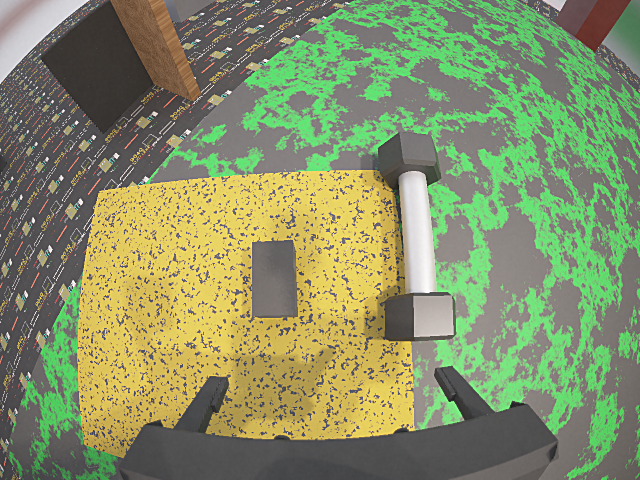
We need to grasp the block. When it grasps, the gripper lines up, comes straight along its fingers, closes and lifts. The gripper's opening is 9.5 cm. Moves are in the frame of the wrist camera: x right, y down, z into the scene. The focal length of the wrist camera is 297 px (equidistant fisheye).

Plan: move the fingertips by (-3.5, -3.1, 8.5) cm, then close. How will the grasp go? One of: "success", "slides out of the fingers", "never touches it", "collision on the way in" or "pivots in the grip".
never touches it

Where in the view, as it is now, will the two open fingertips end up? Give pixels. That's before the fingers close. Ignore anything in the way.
(214, 285) and (345, 283)

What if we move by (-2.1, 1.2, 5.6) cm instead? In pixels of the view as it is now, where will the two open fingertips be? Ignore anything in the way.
(223, 356) and (370, 355)

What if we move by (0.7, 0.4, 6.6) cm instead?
(268, 342) and (409, 336)
